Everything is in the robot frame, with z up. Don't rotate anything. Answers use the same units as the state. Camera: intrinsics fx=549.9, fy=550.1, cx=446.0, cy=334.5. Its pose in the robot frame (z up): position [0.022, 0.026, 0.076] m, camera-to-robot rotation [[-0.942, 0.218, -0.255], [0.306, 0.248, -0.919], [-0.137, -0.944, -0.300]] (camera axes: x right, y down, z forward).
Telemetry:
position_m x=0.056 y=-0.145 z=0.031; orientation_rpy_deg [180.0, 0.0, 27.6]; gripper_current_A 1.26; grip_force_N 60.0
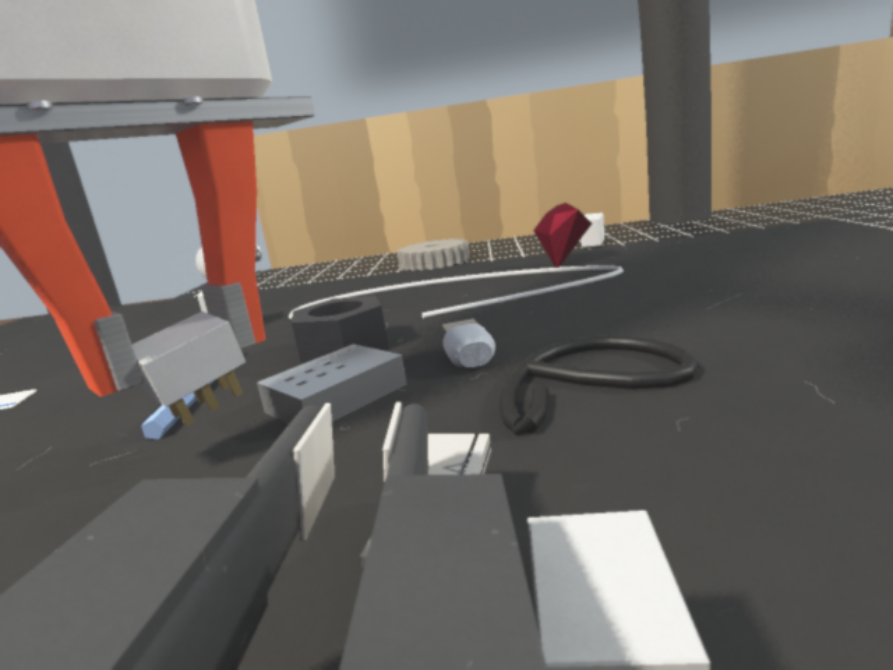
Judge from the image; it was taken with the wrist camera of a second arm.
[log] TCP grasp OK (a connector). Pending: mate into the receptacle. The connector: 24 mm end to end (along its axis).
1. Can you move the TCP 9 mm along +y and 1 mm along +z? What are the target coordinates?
x=0.056 y=-0.136 z=0.032
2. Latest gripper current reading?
1.26 A
